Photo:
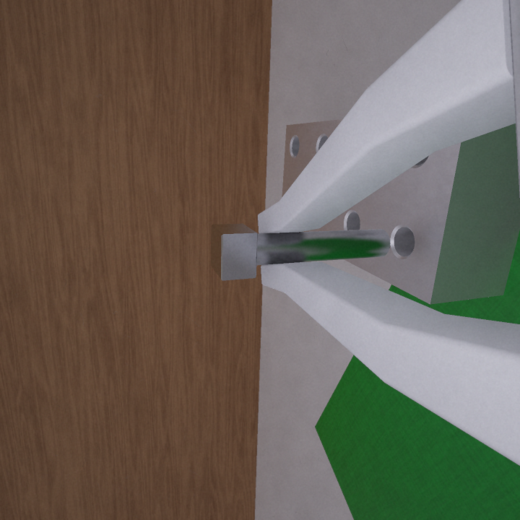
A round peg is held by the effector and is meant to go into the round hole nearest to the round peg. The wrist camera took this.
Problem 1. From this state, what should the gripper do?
It's lined up and straight, so slide it straight in.
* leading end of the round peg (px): (382, 242)
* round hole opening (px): (401, 241)
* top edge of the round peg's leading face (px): (382, 231)
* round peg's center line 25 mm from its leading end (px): (334, 245)
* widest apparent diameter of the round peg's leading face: 23 px
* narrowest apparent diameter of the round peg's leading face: 15 px
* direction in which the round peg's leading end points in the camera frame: [0.94, -0.06, 0.34]
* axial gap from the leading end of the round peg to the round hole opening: 10.8 mm
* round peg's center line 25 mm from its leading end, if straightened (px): (334, 245)
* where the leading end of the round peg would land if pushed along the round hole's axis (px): (402, 241)
